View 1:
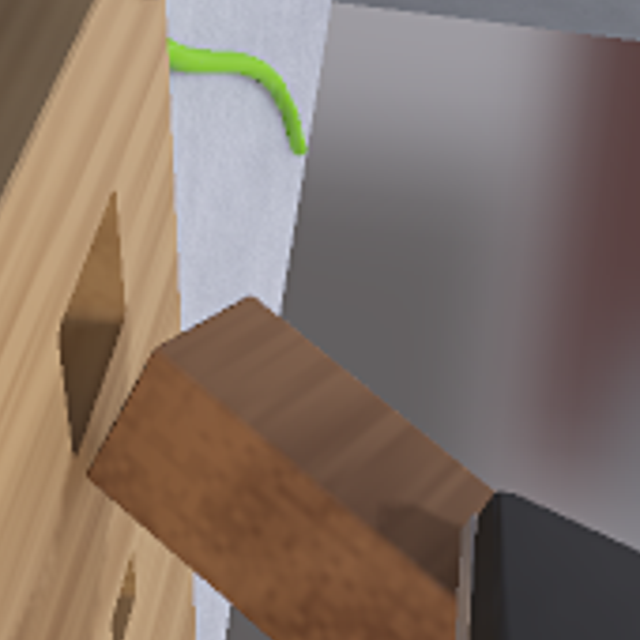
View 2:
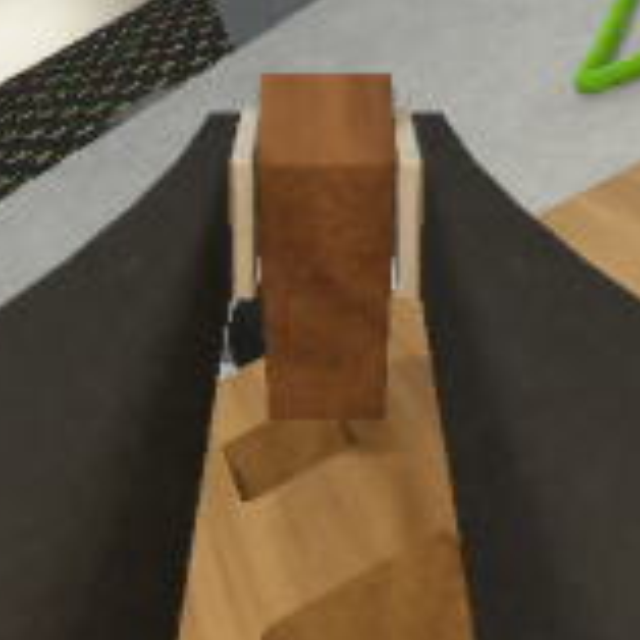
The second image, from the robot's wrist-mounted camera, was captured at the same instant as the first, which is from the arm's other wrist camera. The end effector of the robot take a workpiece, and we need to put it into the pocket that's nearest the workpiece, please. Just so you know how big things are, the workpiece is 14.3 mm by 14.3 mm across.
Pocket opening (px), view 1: (94, 323)
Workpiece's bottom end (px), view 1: (170, 382)
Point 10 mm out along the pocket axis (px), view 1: (223, 339)
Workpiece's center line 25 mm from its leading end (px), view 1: (407, 582)
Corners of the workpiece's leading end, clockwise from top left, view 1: (153, 346), (253, 290), (184, 412), (81, 479)
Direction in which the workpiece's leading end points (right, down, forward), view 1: [-0.78, -0.58, 0.23]
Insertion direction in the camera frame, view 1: [-0.99, -0.13, 0.01]
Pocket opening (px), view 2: (286, 444)
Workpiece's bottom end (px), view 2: (326, 373)
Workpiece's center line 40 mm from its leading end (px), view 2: (326, 138)
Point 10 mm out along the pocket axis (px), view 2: (255, 377)
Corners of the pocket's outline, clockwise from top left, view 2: (220, 445), (325, 389), (358, 442), (243, 505)
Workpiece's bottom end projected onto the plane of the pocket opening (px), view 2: (341, 407)
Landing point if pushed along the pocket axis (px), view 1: (107, 374)
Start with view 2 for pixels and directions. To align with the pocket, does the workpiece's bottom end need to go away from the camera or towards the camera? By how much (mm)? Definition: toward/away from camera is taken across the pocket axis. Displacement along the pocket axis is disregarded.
Towards, 2.1 mm
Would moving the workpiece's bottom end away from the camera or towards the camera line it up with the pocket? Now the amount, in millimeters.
Towards, 2.1 mm
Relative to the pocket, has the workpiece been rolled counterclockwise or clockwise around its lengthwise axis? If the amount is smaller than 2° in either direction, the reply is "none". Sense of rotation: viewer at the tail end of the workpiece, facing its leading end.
Clockwise
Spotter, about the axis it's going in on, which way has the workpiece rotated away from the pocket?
Clockwise
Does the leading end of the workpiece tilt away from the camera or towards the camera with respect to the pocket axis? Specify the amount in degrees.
Away, 28.8°
